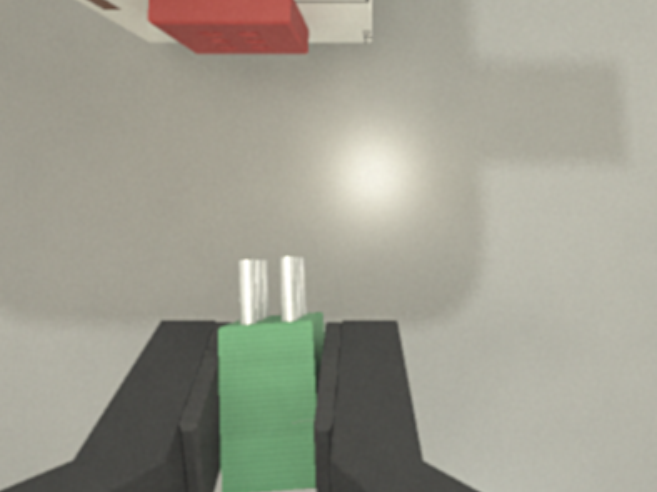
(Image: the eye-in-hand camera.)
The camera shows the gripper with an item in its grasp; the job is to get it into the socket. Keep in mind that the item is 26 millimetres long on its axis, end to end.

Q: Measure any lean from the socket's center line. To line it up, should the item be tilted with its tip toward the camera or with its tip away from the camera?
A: Tilt it 7.6° with its tip toward the camera.
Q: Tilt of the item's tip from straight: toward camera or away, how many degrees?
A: Away, 7.6°
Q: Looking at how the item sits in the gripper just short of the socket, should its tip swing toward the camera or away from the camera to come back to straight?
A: Its tip should swing 7.6° toward the camera.
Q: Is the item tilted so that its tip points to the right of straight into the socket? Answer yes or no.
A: no
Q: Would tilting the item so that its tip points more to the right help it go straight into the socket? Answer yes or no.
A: yes
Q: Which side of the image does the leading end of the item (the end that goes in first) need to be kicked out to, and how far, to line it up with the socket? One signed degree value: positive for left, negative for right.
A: -2.7°
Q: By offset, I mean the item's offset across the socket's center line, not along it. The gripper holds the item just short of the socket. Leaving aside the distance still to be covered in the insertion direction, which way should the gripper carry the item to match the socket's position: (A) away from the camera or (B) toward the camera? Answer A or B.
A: A
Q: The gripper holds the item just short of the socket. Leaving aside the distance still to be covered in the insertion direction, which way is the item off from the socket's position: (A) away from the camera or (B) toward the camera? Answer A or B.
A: B
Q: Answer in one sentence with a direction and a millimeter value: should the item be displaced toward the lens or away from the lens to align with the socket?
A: It should be displaced 4 mm away from the lens.
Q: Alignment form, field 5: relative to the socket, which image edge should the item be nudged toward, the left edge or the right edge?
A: Left edge
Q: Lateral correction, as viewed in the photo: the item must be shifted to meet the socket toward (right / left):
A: Left
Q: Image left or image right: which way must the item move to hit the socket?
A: Image left
